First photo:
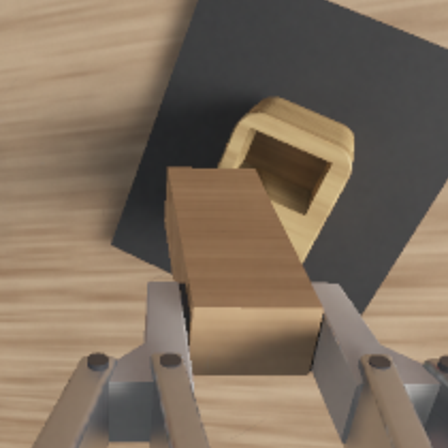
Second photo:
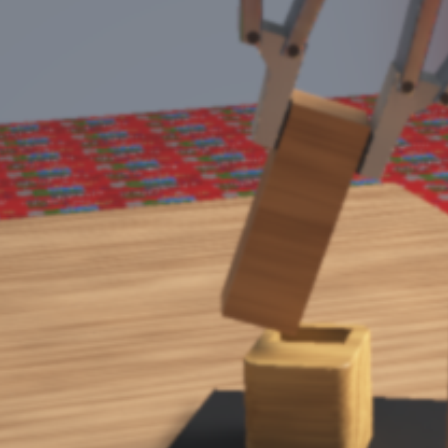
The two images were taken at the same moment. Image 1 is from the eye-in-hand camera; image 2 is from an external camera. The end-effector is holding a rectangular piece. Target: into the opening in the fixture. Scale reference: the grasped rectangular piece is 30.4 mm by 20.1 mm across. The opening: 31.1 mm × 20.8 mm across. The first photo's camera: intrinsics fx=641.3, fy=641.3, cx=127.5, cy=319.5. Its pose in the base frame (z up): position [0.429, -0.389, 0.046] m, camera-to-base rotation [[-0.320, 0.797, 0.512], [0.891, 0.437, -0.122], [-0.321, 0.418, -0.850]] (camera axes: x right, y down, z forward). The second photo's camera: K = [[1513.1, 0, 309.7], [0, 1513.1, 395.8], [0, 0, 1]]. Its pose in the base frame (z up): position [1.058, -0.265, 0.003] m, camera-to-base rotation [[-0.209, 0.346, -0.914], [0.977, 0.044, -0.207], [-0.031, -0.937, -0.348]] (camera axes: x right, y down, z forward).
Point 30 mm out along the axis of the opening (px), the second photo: (309, 263)
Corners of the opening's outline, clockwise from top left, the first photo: (250, 127), (332, 163), (305, 216), (226, 180)
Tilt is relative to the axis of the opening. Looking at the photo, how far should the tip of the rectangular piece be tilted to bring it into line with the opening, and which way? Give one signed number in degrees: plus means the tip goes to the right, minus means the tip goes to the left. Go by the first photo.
19.5°
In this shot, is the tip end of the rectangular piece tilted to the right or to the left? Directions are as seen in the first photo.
It's tilted to the left.
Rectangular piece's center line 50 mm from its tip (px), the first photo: (229, 263)
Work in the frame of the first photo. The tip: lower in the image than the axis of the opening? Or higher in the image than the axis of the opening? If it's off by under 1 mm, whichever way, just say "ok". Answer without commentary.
Lower
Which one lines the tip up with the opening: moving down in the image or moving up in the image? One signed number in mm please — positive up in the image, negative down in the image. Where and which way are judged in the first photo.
7.3
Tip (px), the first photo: (208, 195)
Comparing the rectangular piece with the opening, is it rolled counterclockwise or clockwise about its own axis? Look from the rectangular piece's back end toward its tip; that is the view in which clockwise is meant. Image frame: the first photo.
Counterclockwise
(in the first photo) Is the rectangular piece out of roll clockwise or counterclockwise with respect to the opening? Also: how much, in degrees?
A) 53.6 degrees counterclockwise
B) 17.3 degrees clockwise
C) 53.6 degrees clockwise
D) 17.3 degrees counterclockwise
D
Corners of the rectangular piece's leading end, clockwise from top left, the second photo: (220, 295), (292, 315), (295, 336), (221, 316)
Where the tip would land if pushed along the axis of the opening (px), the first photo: (215, 187)
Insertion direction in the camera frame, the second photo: [0.03, 0.94, 0.35]
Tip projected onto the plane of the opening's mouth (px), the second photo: (258, 344)
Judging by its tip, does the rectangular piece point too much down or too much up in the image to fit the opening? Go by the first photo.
up
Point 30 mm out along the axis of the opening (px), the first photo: (266, 193)
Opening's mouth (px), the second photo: (311, 334)
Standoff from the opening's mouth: 11.8 mm
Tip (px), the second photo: (257, 316)
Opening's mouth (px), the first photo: (278, 172)
